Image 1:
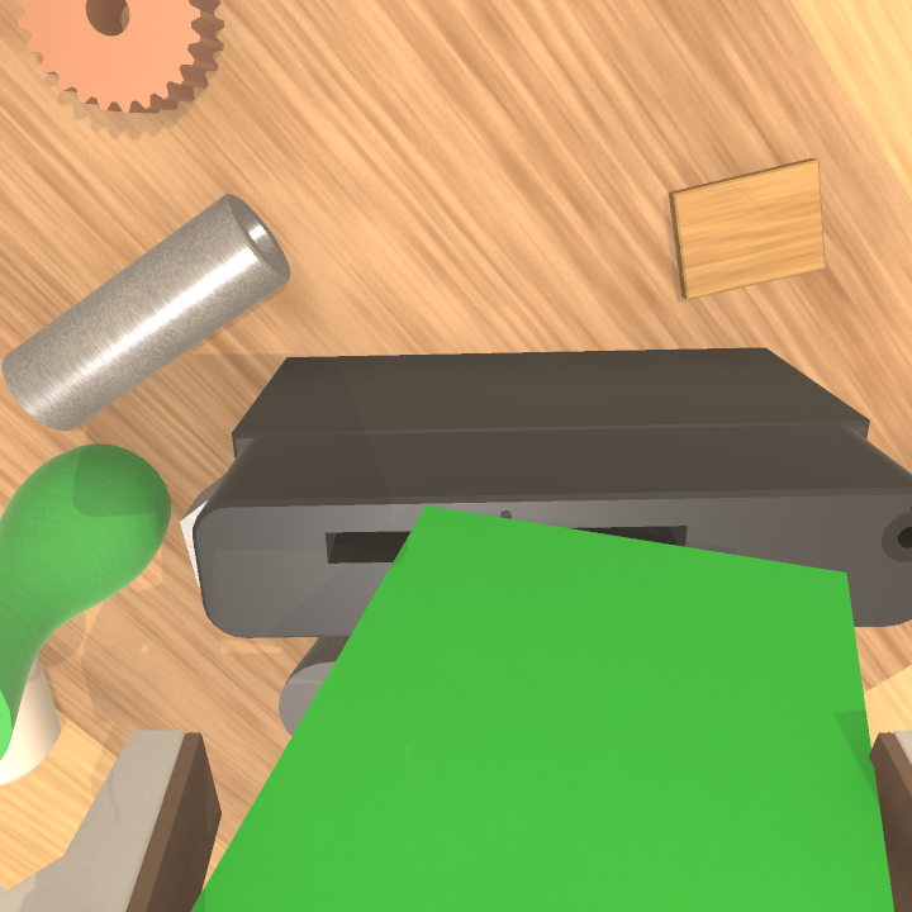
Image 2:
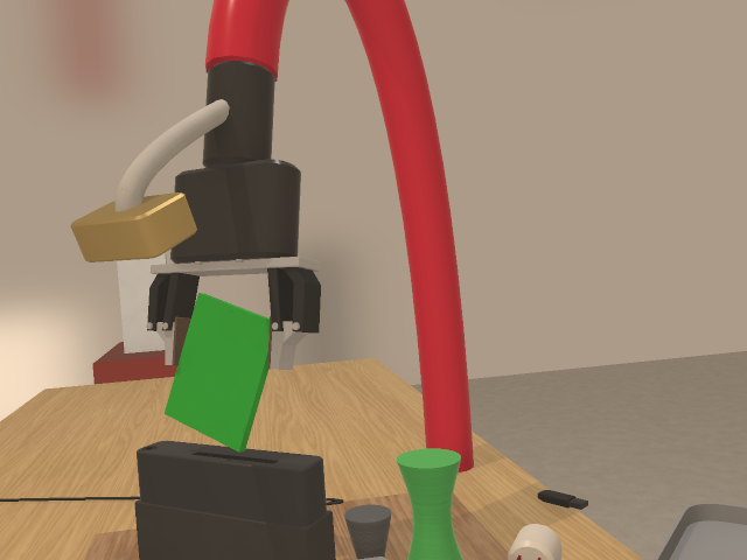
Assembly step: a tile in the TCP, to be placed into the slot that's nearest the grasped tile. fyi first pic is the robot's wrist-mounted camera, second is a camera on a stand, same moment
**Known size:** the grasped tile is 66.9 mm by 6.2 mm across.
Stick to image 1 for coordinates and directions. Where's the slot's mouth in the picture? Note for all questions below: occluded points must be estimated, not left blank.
[505, 544]
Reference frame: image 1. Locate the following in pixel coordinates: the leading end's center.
[620, 551]
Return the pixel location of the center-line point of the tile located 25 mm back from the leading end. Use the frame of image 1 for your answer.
[596, 659]
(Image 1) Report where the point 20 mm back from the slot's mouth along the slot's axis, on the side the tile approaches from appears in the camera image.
[513, 601]
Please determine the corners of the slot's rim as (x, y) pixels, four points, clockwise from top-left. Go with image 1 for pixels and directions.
[325, 532], [687, 525], [684, 556], [327, 563]
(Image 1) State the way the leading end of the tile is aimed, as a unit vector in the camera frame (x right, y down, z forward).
[0.30, -0.51, 0.80]
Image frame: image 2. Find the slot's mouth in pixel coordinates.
[234, 457]
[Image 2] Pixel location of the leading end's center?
[203, 432]
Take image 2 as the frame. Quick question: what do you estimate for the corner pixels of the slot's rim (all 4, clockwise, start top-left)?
[191, 454], [198, 451], [279, 460], [273, 463]
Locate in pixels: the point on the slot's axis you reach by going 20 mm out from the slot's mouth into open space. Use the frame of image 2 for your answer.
[232, 427]
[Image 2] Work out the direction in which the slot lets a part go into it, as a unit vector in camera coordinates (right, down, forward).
[0.07, 1.00, 0.05]
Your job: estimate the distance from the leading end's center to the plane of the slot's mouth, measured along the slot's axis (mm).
17.7
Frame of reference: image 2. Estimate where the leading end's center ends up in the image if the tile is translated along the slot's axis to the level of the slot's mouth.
[205, 458]
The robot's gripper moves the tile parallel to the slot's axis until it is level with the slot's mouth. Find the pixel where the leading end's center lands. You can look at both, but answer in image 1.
[602, 505]
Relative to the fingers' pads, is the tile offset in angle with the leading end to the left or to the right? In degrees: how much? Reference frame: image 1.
17° right
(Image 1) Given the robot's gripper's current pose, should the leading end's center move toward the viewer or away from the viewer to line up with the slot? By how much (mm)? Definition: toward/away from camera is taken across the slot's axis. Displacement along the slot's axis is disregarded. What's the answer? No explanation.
3.2 mm away
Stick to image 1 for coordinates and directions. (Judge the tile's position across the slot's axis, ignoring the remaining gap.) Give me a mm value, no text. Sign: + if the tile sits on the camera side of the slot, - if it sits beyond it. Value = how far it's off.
3.2
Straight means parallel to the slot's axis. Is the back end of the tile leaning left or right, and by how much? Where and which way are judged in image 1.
Left, 19°
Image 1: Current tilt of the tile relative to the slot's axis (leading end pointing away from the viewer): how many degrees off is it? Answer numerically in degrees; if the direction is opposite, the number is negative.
-6
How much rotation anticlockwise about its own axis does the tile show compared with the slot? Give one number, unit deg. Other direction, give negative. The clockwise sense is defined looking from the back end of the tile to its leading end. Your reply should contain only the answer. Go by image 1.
-1
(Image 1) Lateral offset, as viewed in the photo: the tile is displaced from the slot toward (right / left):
Right
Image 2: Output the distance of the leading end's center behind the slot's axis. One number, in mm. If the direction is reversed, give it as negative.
+5.7
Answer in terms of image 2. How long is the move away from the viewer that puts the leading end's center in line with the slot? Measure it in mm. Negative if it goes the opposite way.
-5.7
